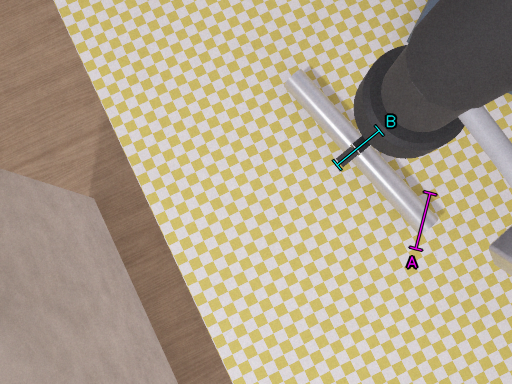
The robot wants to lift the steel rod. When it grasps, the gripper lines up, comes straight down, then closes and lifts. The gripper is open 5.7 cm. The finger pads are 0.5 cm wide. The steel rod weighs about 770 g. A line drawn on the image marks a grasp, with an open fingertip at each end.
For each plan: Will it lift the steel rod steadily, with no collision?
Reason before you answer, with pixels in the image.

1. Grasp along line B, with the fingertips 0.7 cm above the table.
Open fingertips: (337, 165) and (379, 130)
Way in: clear.
The fingers overlap it by 1.8 cm from their tips.
Width at the pads: 2.4 cm
Once gripped, the pads press on it head-on.
Weight: about 770 g
Center of mass: (359, 150), 0.3 cm horizontally from the middle of where it's gripped
The pads can hold that.
Answer: Yes.
